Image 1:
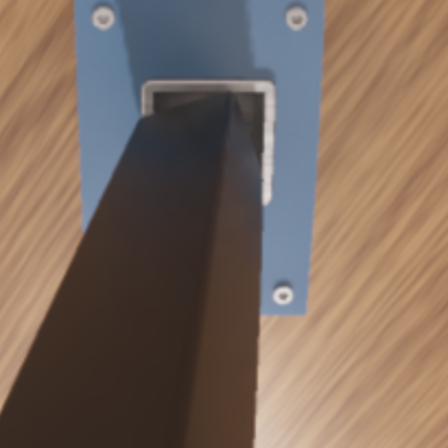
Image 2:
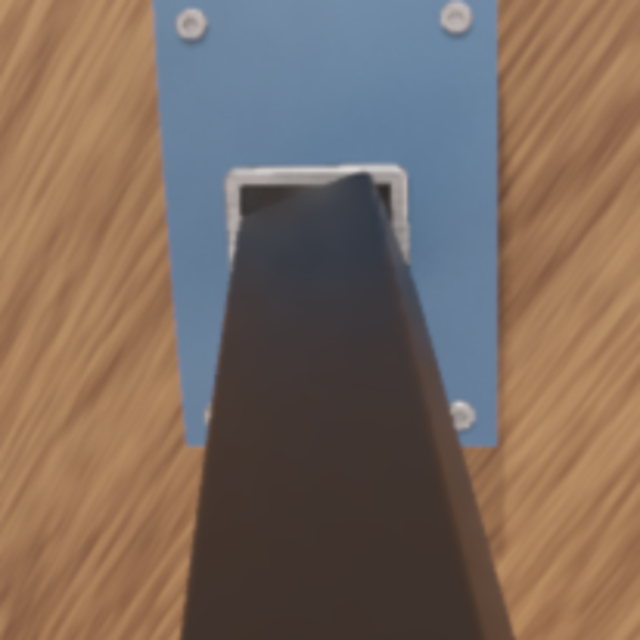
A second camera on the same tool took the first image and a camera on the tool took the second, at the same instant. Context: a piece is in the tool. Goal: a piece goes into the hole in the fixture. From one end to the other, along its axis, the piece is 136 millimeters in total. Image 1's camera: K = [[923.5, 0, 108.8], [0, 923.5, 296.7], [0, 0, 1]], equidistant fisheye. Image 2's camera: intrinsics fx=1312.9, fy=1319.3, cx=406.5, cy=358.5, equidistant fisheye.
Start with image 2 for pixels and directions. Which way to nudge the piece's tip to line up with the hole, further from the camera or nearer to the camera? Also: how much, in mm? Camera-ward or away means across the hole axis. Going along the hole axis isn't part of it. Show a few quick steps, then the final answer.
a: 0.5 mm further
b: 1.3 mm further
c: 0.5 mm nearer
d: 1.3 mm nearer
Image 2: tip at (328,258), hole at (317,257)
Image 1: tip at (200,151), hole at (209,145)
Let g be the gap along the axis, d the offset away from image 2's camera, and s the offset to the right in image 2
s ≈ 1.4 mm
In image 2 it looks -0.5 mm out along the axis: 0.31 g + 0.95 d - 0.01 s = -0.5
In image 1 it looks 1.0 mm out along the axis: 0.31 g - 0.8 d - 0.51 s = 1.0
Solving: g = 2.3 mm, d = -1.3 mm
So: b

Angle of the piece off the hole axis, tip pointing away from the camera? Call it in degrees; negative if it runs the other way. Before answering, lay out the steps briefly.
Tip at (328,258)
50 mm back along its center line: (340,397)
If it were straight, that would be at (281,397)
The difference has a component of 18.2 px nearer to the camera
At about 8.83 px/mm, that's 18.2 / 8.83 = 2.1 mm
Its back end leans asin(2.1 / 50) = 2° that way, so its tip points further from the camera
So: +2

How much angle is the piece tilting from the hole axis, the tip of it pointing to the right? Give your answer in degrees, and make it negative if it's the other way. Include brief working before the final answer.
Tip at (328,258)
50 mm back along its center line: (340,397)
If it were straight, that would be at (281,397)
The difference has a component of 55.2 px to the right
At about 9.6 px/mm, that's 55.2 / 9.6 = 5.8 mm
Its back end leans asin(5.8 / 50) = 7° that way, so its tip points to the left
So: -7

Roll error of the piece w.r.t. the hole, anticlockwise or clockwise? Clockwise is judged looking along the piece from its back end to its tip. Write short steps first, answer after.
Across its tip, its midline runs from (262,283) to (394,232)
Matched to the hole, that would run from (256,261) to (399,254)
So it's rolled about 19° anticlockwise
So: Anticlockwise

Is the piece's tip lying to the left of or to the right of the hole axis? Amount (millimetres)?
Right, 1.4 mm

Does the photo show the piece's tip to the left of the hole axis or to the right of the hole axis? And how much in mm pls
Right, 1.4 mm
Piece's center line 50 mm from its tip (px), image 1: (176,259)
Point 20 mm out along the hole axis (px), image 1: (216,179)
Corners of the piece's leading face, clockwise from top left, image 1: (134,119), (233,88), (265,184), (169,212)
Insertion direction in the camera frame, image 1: [0.04, -0.46, 0.89]
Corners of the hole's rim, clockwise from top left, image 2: (238,185), (391,182), (395,329), (247,330)
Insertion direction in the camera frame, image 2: [0.04, -0.36, 0.93]
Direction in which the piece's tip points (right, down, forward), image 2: [-0.08, -0.36, 0.93]
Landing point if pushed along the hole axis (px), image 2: (329,253)
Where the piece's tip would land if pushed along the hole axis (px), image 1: (200,148)
